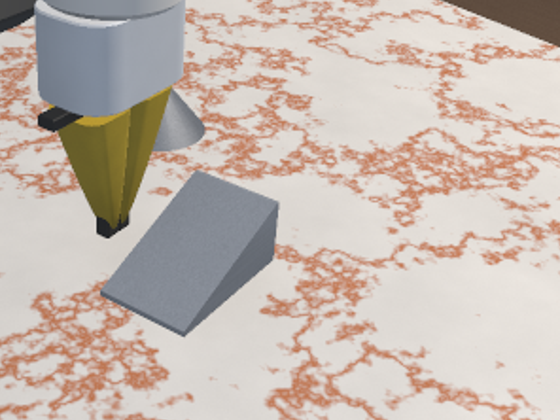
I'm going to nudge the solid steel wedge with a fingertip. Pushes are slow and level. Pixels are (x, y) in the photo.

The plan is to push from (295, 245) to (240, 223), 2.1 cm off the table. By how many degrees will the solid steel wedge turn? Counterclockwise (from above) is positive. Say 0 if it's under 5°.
16
